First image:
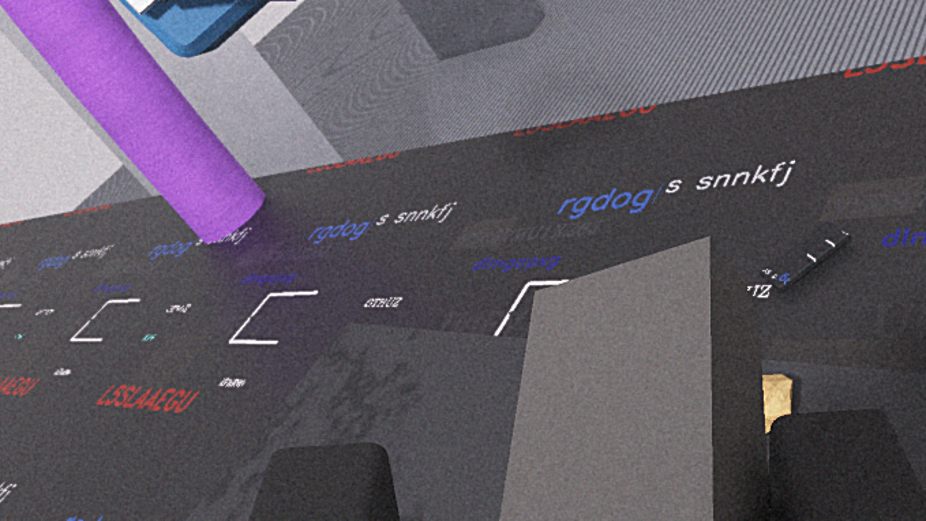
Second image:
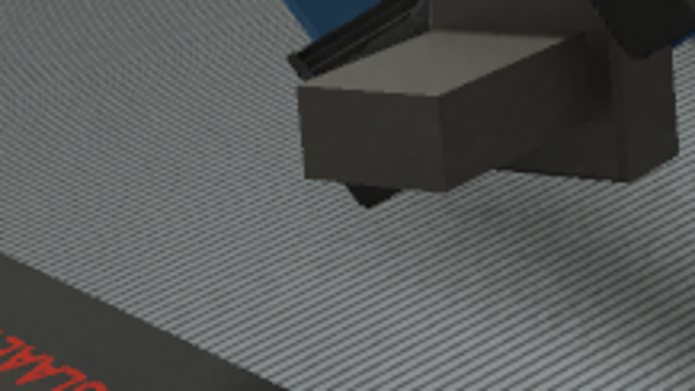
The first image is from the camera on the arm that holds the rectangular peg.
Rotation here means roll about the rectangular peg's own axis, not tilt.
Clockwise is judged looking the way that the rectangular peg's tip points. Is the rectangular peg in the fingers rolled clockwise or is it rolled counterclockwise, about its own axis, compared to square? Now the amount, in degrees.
28 degrees counterclockwise

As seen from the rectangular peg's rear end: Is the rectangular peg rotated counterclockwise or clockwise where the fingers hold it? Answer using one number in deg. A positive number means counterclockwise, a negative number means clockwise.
+28

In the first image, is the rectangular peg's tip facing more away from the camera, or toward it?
Away

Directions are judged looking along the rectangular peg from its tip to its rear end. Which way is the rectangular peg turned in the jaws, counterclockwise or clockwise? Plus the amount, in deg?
28 degrees clockwise
